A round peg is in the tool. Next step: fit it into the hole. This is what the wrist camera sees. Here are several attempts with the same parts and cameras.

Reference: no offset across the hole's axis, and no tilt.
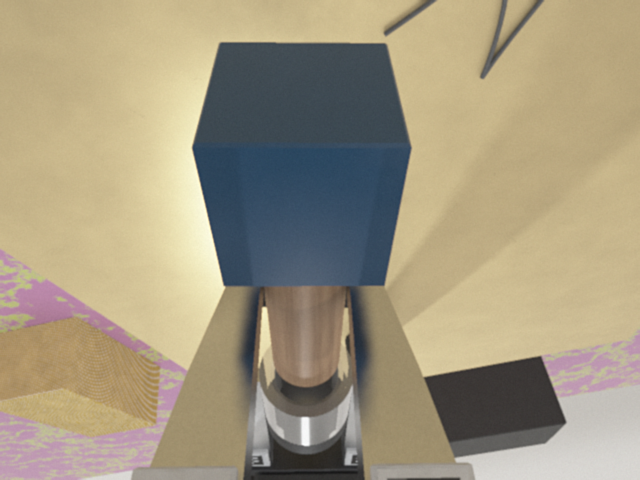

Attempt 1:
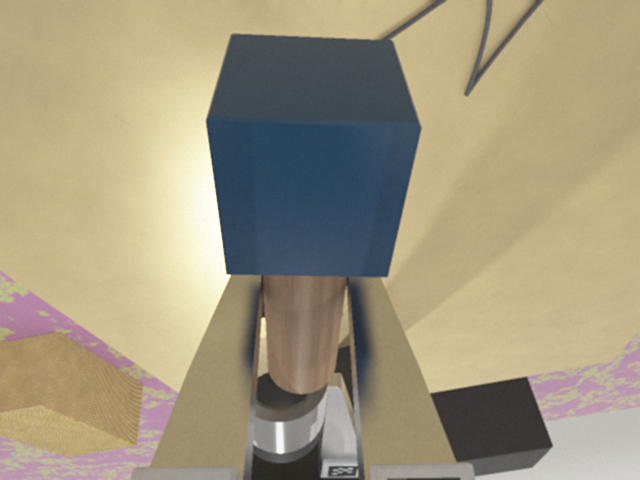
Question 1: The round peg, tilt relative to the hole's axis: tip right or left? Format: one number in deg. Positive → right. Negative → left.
0

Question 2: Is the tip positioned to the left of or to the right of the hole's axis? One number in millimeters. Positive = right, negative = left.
6.3

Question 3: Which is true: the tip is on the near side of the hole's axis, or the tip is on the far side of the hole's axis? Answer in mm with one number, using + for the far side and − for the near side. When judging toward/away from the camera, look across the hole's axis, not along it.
-1.1

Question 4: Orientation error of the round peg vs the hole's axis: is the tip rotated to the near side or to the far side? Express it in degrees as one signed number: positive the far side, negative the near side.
-2
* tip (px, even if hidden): (301, 365)
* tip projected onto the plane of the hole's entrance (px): (300, 377)

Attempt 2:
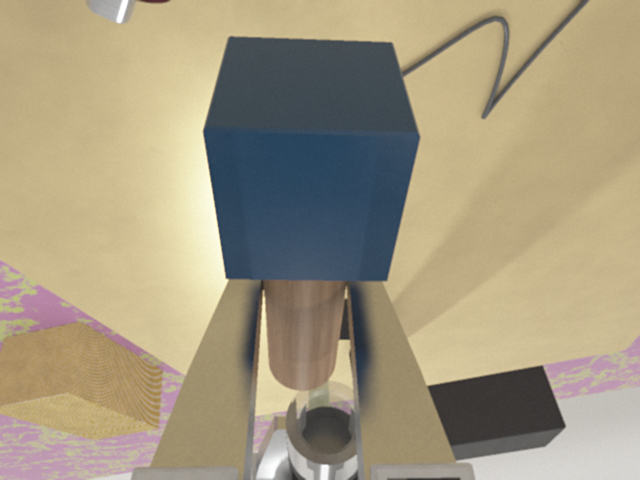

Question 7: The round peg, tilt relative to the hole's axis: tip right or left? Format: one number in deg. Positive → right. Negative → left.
-2

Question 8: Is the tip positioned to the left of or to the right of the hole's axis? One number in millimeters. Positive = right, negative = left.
-8.9

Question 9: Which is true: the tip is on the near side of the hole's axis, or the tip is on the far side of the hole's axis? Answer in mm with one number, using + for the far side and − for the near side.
3.2

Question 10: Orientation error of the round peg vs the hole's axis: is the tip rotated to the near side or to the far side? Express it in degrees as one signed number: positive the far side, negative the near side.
-2
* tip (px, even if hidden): (302, 362)
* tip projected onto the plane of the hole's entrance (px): (303, 411)

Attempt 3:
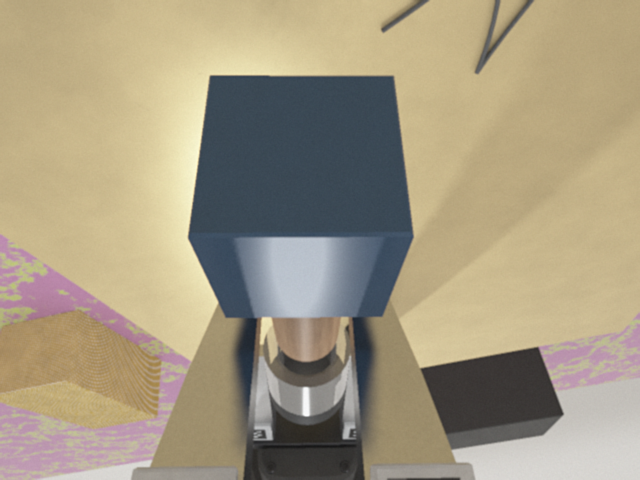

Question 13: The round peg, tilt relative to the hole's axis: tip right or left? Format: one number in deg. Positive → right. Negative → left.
0

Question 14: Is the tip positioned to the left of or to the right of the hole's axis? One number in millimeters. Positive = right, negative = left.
0.0

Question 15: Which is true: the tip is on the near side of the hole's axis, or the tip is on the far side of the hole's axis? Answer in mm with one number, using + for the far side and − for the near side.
-2.0

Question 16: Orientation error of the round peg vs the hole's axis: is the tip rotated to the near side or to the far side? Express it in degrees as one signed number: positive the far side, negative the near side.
13
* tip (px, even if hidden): (306, 331)
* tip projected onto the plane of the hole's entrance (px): (307, 351)

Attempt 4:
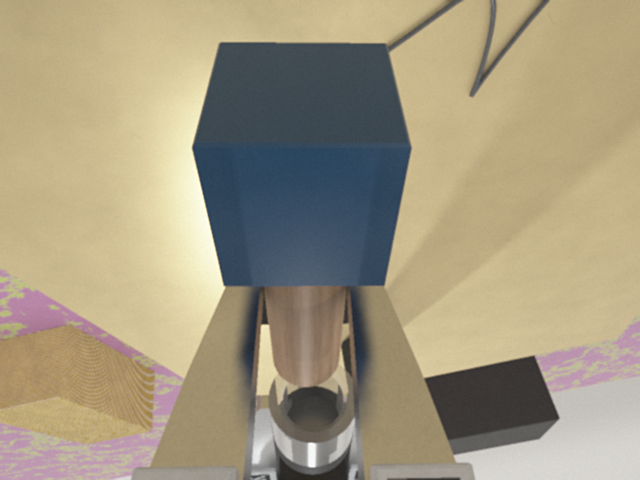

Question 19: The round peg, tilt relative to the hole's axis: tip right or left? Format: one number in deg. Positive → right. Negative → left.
0

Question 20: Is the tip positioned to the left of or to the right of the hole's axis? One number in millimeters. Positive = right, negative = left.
-2.2

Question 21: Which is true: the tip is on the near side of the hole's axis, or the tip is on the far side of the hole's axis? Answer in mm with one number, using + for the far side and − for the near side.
2.7

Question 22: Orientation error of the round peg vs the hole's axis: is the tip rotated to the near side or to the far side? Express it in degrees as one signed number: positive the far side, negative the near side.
0
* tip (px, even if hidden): (306, 357)
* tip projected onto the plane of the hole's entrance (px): (306, 389)

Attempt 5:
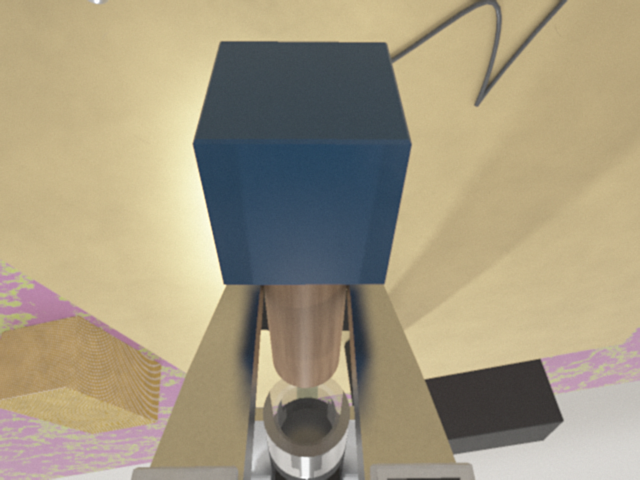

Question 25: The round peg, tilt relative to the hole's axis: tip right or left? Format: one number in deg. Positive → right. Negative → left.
0

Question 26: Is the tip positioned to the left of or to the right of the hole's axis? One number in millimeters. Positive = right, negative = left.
0.1

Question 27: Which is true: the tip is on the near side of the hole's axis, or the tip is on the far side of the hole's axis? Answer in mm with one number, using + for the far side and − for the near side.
4.6

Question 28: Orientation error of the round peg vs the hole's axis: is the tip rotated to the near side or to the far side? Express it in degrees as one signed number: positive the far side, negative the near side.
-1
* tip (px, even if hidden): (306, 359)
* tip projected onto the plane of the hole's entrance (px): (306, 398)

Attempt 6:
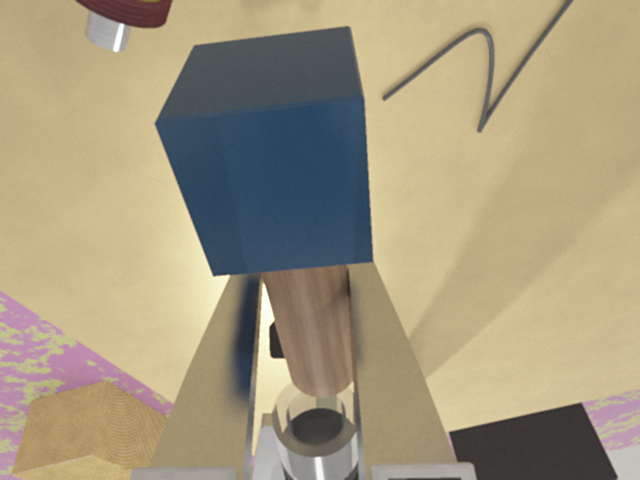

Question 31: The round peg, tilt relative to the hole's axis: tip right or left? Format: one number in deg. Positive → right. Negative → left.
3

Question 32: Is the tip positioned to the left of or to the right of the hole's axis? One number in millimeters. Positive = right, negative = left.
4.0

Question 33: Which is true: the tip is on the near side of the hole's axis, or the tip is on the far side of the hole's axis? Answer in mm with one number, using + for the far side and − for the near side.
-2.4
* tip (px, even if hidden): (323, 369)
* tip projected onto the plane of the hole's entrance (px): (328, 418)
